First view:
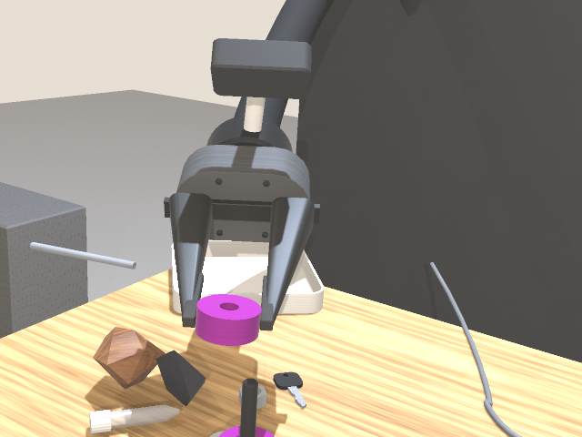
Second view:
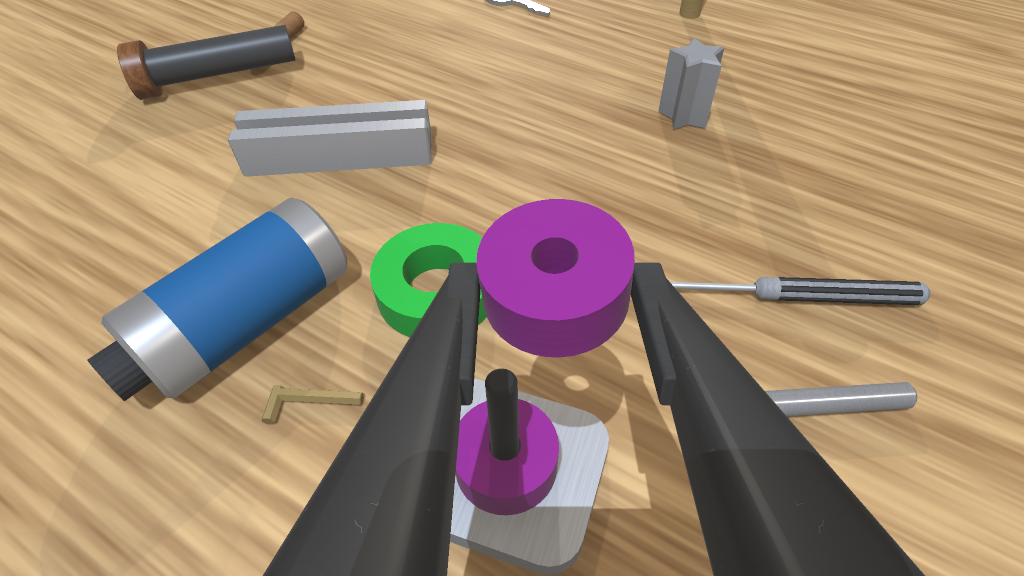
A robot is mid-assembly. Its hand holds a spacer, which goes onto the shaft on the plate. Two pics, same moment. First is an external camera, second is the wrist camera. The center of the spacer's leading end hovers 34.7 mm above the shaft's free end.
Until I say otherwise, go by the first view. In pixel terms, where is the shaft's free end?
(250, 381)
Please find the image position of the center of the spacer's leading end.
(226, 331)
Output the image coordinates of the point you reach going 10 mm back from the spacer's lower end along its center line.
(228, 316)
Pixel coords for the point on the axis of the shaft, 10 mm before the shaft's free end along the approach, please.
(251, 366)
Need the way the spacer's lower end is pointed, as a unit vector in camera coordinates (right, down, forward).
[-0.12, 0.96, 0.27]
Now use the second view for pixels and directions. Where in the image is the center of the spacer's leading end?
(555, 295)
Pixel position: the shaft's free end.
(501, 380)
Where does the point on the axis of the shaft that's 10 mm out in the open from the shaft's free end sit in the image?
(500, 362)
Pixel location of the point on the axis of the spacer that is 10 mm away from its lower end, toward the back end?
(555, 271)
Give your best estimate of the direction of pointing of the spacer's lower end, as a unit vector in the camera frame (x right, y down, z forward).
[0.07, 0.60, 0.79]
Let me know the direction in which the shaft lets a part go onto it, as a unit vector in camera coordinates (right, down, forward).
[0.02, 0.63, 0.78]
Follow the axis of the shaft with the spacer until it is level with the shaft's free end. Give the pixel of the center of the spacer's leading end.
(551, 366)
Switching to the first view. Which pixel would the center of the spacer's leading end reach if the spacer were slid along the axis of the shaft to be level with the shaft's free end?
(224, 383)
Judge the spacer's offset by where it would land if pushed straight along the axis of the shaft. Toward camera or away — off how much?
3.9 mm toward the camera.
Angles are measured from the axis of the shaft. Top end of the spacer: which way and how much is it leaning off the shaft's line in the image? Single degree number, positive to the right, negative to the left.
3°
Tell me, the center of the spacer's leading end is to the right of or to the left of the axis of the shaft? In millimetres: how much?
15.6 mm left
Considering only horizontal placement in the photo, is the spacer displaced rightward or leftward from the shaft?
It's displaced leftward.
